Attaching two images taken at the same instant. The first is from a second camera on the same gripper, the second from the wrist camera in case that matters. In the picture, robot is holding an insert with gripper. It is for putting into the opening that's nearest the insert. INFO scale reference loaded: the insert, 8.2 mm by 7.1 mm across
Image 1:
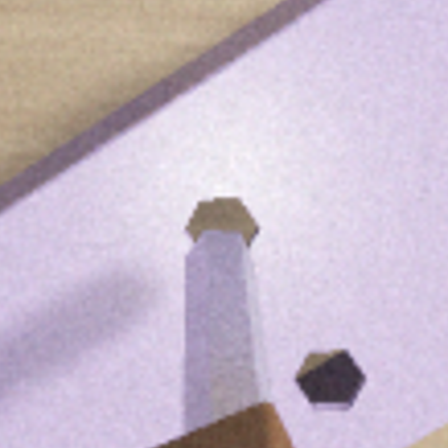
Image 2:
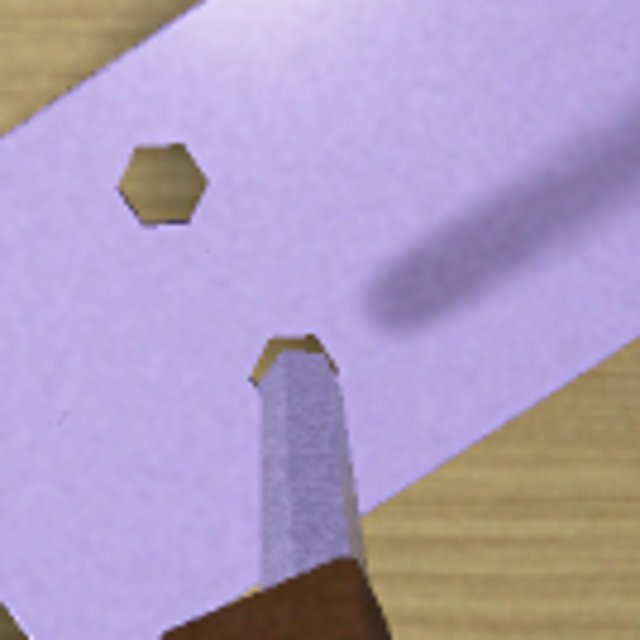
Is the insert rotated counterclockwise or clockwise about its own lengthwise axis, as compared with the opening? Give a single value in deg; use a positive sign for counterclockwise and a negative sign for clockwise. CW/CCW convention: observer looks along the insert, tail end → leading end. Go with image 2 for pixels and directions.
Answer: -10
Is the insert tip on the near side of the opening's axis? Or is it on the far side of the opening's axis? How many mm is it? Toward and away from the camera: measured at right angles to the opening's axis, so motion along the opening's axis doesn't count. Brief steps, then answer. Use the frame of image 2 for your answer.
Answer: Image 2: leading end at (300, 386), opening at (294, 375)
Image 1: leading end at (219, 260), opening at (221, 230)
Let g be the gap along the axis, d the offset away from image 2's camera, and s the offset to the right in image 2
s ≈ 0.5 mm
In image 2 it looks 1.1 mm out along the axis: 0.28 g + 0.96 d = 1.1
In image 1 it looks 3.5 mm out along the axis: 0.35 g - 0.93 d + 0.05 s = 3.5
Solving: g = 7.3 mm, d = -1.0 mm
So: Near side, 1.0 mm
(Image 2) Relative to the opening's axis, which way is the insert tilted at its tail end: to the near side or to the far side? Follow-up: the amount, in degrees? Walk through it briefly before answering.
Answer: If it were straight, the insert would be seen about 17° from end-on
It's seen about 19° from end-on
Its tail end leans 19 - 17 = 2° to the far side, so its leading end points to the near side
So: Far side, 2 deg
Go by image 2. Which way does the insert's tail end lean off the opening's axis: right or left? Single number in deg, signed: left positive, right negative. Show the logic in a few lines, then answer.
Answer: Leading end at (300, 386)
30 mm back along its center line: (309, 508)
If it were straight, that would be at (311, 492)
The difference has a component of 3.5 px left
At about 12.23 px/mm, that's 3.5 / 12.23 = 0.3 mm
Its tail end leans asin(0.3 / 30) = 1° that way, so its leading end points right
So: 1
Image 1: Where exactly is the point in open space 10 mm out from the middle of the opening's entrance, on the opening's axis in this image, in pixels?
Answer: (223, 261)
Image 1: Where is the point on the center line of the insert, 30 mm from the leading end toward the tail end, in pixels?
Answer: (226, 364)
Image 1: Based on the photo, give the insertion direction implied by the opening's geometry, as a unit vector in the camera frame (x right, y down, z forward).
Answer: [0.01, -0.23, 0.97]
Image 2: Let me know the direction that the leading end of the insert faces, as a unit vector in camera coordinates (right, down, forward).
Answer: [0.00, -0.18, 0.98]
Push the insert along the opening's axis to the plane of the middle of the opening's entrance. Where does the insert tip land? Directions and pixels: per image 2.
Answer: (298, 366)
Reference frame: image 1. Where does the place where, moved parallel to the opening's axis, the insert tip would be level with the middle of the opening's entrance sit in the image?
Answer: (218, 237)
